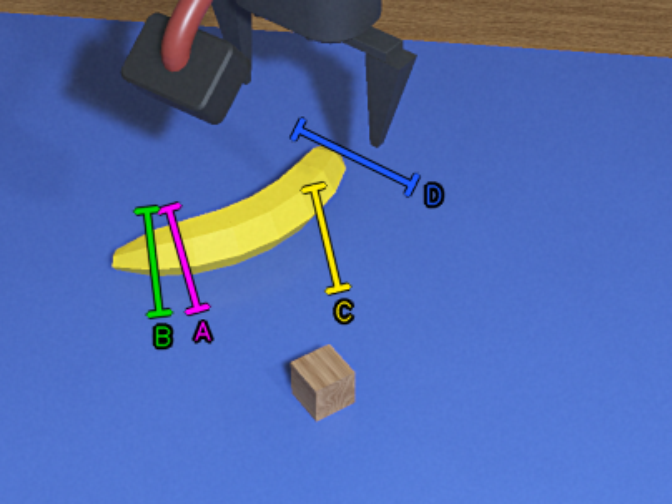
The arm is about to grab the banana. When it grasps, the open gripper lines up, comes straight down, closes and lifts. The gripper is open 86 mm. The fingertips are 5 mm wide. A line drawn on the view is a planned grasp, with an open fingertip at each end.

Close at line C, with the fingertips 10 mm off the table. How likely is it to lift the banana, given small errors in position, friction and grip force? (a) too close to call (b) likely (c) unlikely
c
